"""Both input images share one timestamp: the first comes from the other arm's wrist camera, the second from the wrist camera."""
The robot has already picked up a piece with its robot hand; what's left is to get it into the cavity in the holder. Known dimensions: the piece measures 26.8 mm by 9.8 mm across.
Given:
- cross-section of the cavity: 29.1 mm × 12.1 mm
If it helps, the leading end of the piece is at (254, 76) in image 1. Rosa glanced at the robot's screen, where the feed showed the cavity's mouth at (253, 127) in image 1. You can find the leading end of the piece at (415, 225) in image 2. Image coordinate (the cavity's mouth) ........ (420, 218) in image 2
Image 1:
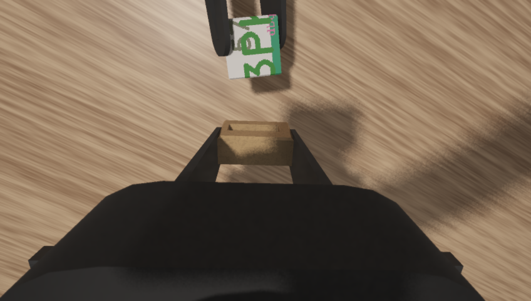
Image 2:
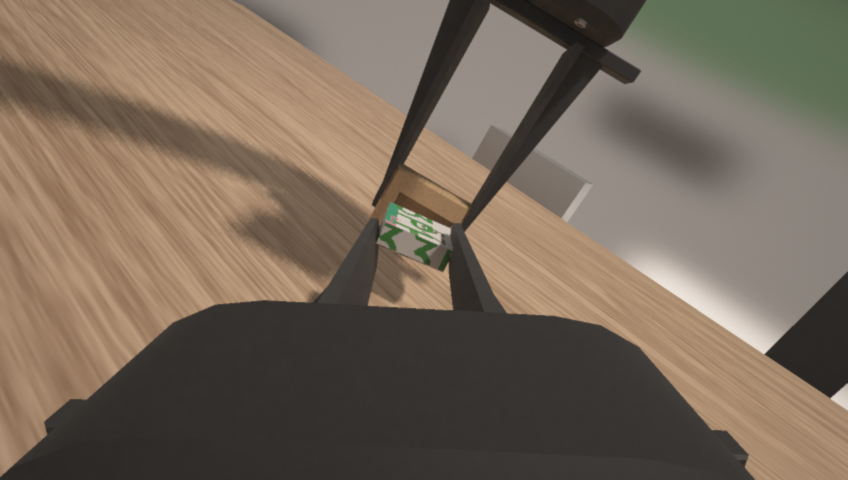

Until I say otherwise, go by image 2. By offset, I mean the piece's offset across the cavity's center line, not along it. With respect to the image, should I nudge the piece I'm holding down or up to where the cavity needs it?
down

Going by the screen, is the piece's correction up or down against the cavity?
The correction is down on the screen.

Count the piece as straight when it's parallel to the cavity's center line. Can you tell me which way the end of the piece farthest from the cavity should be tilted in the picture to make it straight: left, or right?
Left

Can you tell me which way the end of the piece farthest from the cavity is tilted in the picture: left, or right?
Right

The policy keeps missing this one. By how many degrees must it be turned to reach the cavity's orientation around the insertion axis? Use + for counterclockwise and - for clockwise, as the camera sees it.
-5°

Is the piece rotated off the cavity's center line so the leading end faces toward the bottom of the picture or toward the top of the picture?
up

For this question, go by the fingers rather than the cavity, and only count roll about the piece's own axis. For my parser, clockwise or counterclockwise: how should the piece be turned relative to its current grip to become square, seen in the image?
counterclockwise

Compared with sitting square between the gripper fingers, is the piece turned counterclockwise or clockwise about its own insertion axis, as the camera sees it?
Clockwise
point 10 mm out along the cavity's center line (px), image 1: (254, 110)
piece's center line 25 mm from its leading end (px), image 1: (249, 23)
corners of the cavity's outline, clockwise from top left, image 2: (400, 191), (453, 223), (440, 244), (387, 213)
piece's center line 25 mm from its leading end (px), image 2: (414, 244)
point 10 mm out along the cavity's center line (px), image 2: (417, 222)
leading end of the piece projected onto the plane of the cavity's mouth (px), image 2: (423, 213)
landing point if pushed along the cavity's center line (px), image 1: (253, 129)
